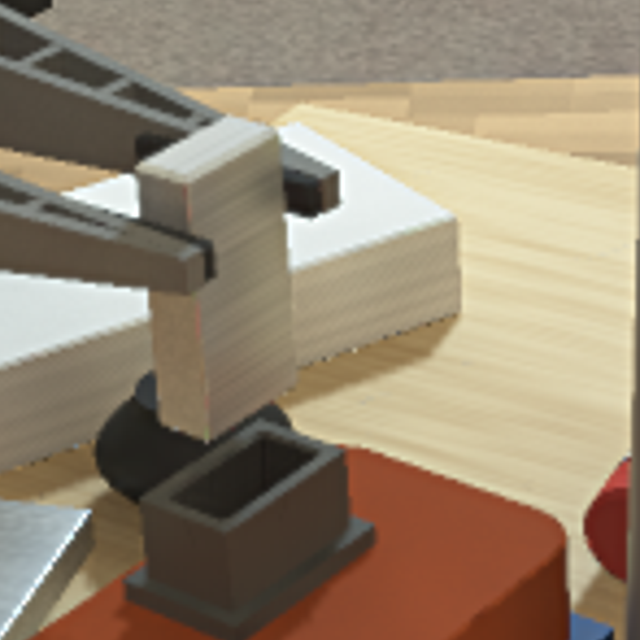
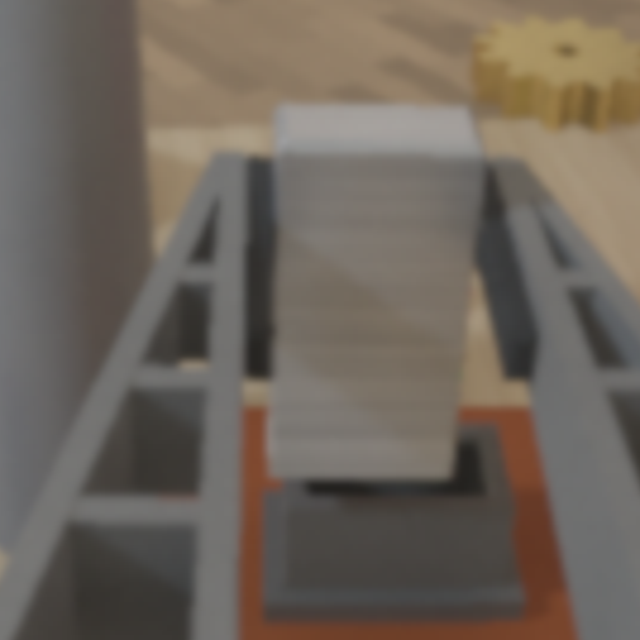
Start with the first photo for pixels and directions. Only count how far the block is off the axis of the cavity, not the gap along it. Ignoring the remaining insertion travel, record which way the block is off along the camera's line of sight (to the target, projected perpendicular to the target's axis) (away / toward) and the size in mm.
Away, 6.6 mm
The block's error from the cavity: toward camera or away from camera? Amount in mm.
Away from camera, 6.6 mm.
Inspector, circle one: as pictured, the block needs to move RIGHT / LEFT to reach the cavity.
Right
